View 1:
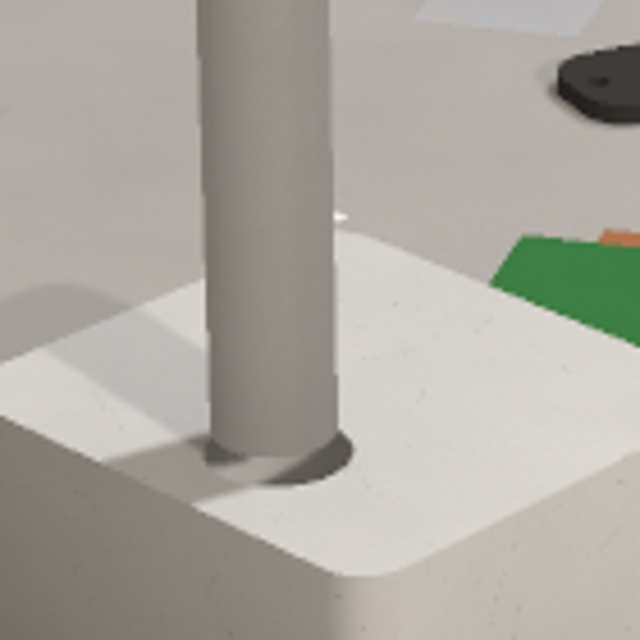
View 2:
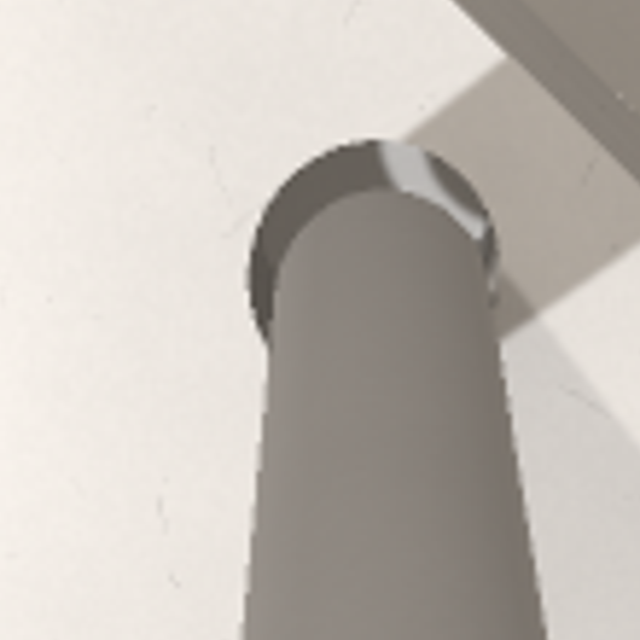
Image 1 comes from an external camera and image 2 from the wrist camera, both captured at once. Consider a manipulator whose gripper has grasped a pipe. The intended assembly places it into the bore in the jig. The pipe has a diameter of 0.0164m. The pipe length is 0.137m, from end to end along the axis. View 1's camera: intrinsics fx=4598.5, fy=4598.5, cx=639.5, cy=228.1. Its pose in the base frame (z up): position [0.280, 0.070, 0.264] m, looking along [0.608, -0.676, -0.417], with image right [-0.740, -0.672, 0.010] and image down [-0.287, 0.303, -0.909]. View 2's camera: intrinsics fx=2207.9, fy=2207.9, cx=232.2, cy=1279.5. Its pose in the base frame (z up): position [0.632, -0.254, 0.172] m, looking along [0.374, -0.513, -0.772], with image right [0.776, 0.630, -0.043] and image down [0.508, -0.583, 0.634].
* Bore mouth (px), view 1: [278, 451]
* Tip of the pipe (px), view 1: [274, 428]
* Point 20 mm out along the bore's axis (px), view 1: [274, 311]
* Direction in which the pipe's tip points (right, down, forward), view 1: [-0.01, 0.91, 0.42]
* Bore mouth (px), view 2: [373, 278]
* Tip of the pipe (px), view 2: [381, 306]
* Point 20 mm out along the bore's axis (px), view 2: [375, 359]
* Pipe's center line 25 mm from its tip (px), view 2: [385, 415]
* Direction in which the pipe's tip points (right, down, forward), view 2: [0.04, -0.63, 0.77]
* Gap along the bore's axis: 3 mm
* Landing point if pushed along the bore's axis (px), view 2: [381, 295]
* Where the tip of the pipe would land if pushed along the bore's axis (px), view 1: [274, 447]
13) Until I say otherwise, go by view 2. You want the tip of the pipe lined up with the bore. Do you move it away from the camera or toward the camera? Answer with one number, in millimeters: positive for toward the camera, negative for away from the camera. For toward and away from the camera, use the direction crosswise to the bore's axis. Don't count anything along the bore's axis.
1
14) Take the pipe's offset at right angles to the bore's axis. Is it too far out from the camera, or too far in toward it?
Too far out from the camera, 1 mm.
